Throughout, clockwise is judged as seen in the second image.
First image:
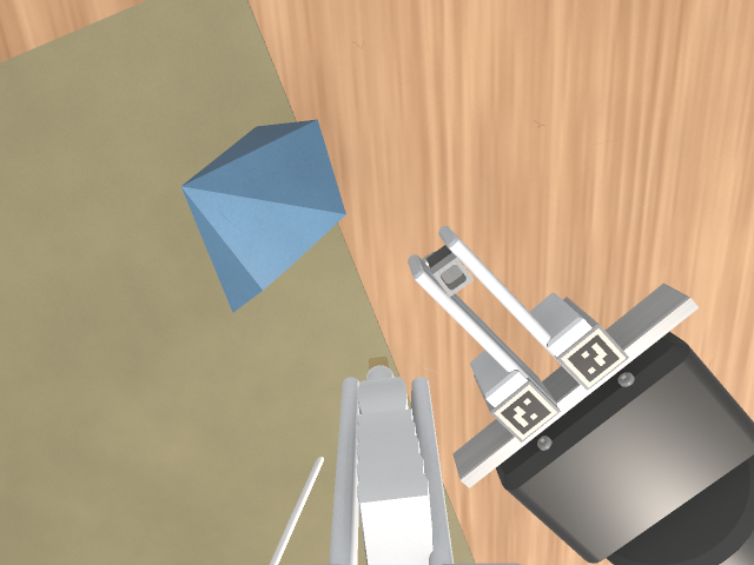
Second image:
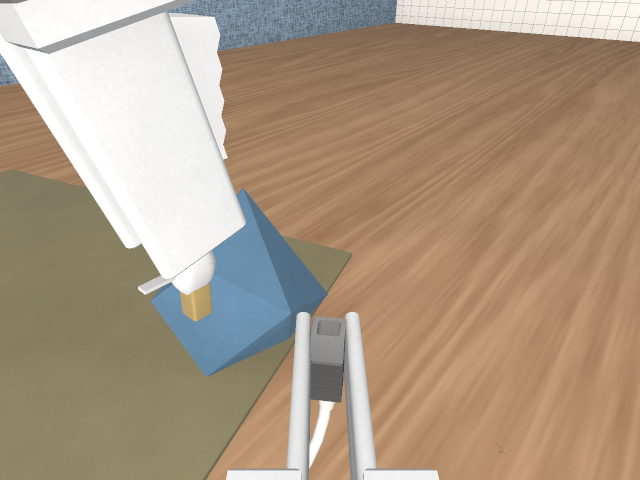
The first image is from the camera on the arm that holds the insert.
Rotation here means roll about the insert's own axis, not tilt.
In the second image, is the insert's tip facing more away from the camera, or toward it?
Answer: Away
